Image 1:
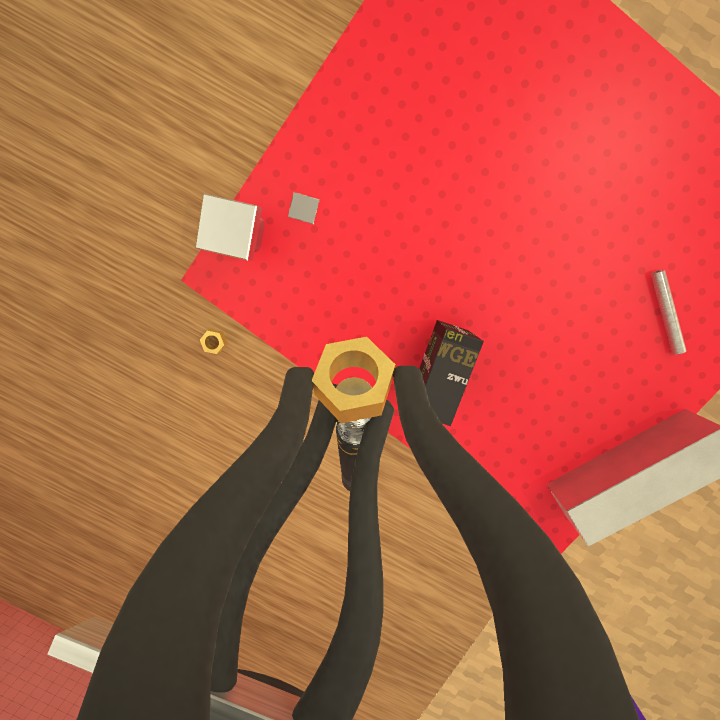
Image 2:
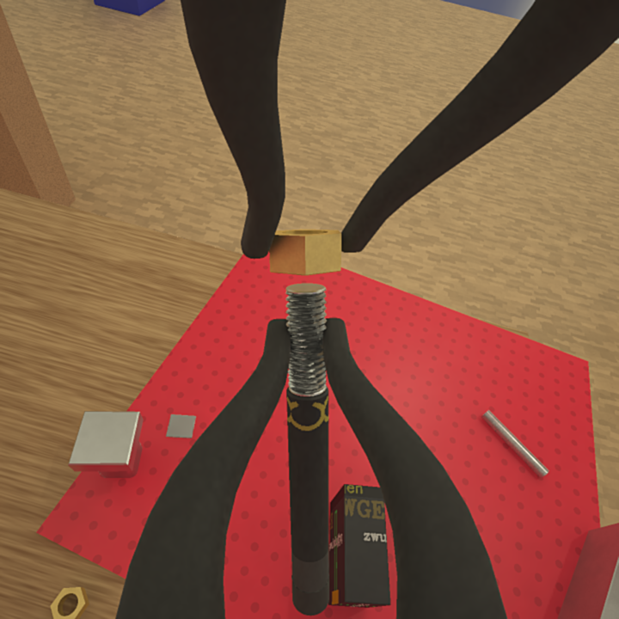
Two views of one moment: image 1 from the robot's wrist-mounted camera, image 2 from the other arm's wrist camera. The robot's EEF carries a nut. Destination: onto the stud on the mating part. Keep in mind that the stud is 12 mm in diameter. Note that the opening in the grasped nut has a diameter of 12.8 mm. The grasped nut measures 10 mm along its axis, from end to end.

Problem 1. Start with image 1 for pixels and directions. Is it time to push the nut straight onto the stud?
Yes. It's lined up and straight, so push it straight on.
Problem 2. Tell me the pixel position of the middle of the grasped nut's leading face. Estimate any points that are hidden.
(354, 387)
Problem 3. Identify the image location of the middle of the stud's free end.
(354, 394)
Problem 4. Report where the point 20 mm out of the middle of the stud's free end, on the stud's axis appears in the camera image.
(353, 365)
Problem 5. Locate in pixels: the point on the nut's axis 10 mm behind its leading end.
(353, 372)
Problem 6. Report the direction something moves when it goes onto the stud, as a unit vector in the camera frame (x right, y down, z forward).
[-0.01, 0.44, 0.90]
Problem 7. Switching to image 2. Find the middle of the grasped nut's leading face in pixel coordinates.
(305, 268)
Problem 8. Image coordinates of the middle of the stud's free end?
(305, 287)
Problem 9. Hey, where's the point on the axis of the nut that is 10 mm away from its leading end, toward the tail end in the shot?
(304, 232)
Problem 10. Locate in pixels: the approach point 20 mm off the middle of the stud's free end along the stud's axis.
(304, 216)
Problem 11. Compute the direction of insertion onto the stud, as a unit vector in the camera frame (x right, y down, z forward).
[0.01, 0.96, 0.27]
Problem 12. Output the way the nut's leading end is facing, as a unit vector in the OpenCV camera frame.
[0.01, 0.96, 0.27]
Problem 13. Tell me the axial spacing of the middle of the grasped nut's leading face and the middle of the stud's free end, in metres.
0.005 m
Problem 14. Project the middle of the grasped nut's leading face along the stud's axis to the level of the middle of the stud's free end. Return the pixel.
(305, 287)
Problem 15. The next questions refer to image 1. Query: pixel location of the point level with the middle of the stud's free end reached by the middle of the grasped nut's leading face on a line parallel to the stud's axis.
(354, 394)
